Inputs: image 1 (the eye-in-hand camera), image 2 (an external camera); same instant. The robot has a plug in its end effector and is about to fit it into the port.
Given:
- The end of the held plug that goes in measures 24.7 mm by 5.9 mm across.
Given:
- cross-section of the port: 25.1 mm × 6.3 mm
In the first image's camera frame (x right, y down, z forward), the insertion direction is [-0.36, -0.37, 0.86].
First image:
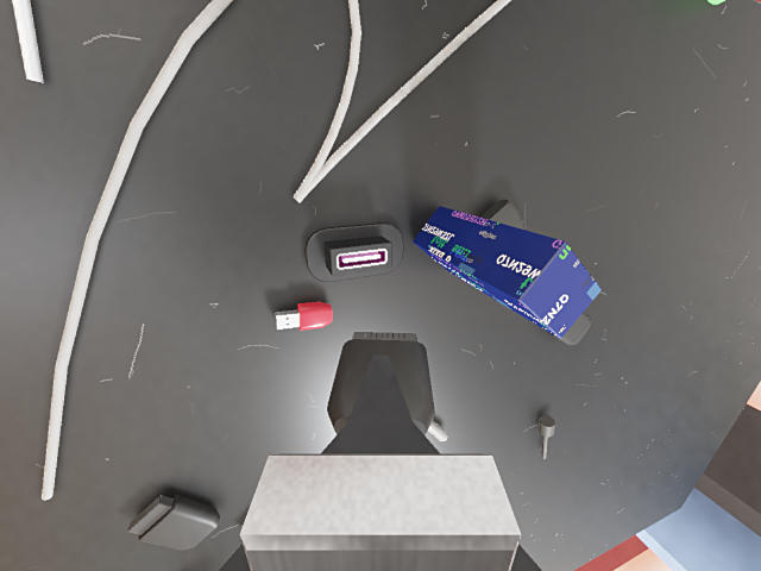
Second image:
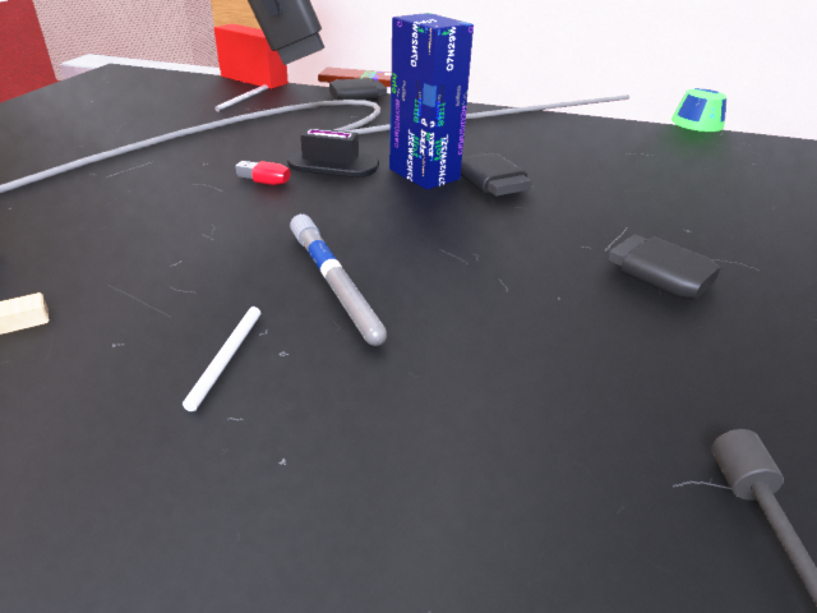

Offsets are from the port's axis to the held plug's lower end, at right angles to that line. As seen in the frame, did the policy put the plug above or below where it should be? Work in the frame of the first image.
Below
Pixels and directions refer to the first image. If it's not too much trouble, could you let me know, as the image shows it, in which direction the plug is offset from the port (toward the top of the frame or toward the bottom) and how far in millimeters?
Toward the bottom of the frame, 17.3 mm
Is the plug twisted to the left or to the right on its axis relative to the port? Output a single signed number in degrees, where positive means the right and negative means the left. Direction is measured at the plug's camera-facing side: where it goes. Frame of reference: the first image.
0
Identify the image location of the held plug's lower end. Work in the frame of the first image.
(385, 338)
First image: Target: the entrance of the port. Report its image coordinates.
(362, 259)
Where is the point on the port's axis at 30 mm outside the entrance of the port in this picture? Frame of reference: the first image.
(384, 279)
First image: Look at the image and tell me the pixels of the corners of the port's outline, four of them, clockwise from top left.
(338, 256), (385, 250), (385, 261), (338, 268)
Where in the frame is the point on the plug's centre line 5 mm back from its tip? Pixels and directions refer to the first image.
(384, 346)
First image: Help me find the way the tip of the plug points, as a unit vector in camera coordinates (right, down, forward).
[0.05, -0.42, 0.91]
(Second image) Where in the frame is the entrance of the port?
(329, 133)
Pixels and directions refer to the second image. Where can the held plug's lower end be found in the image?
(304, 56)
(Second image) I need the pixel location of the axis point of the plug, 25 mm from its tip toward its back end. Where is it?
(282, 8)
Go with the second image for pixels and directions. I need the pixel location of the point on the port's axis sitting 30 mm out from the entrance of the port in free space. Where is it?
(327, 82)
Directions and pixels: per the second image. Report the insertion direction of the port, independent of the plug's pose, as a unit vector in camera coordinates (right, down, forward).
[-0.03, 0.81, 0.58]
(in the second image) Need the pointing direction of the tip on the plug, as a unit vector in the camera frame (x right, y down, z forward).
[0.37, 0.78, 0.50]
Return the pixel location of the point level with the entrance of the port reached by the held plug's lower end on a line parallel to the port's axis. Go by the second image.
(309, 142)
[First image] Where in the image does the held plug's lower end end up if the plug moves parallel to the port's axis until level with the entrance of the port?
(351, 291)
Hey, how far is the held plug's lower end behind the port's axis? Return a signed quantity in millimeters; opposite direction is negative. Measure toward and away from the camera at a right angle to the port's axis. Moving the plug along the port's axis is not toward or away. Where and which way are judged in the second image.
-14.1
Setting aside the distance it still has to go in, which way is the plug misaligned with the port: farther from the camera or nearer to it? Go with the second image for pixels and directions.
Nearer
